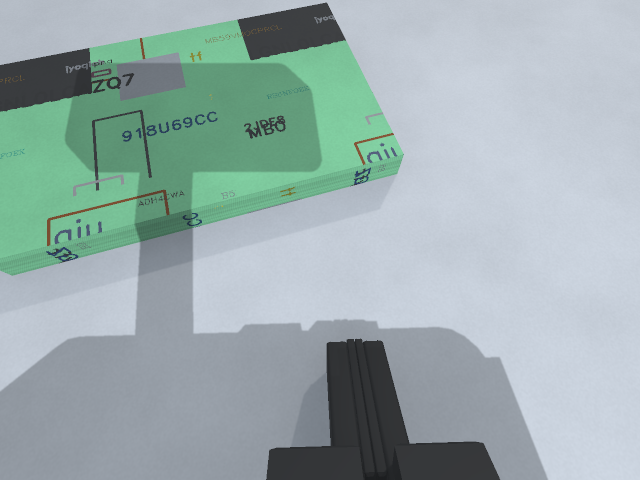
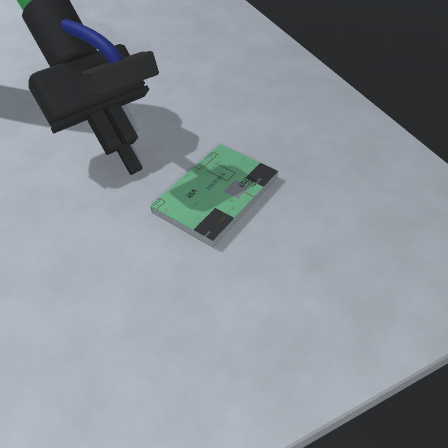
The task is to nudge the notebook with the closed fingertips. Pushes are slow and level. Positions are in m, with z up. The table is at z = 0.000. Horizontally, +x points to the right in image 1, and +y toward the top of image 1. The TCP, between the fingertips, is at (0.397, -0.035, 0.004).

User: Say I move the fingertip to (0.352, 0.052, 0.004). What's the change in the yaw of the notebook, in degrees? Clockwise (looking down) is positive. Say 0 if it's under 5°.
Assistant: -12
